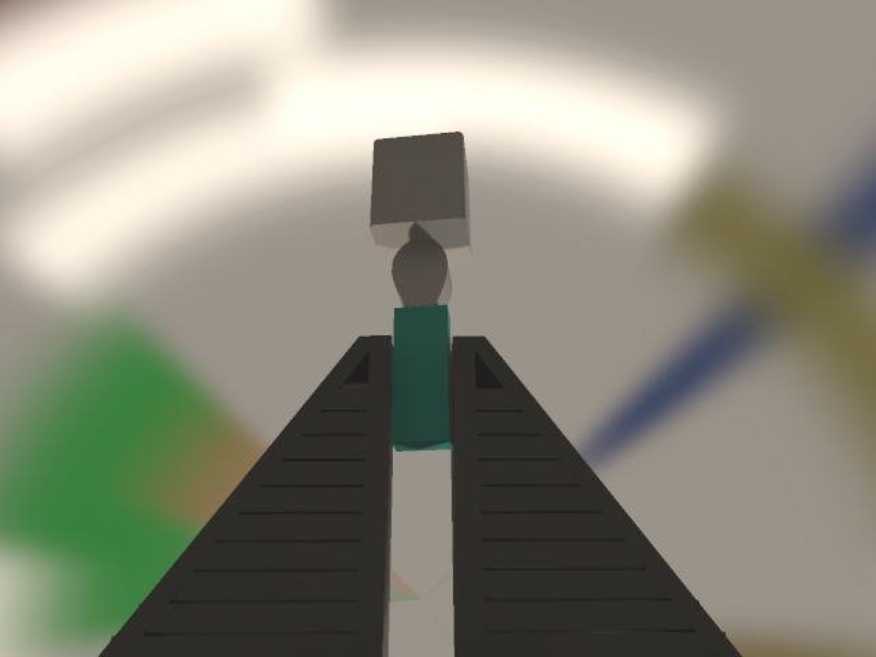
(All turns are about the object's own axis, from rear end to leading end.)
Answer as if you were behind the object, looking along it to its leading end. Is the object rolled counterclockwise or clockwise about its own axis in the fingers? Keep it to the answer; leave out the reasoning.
Counterclockwise
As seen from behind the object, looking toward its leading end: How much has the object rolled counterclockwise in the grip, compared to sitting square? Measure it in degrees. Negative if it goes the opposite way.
8
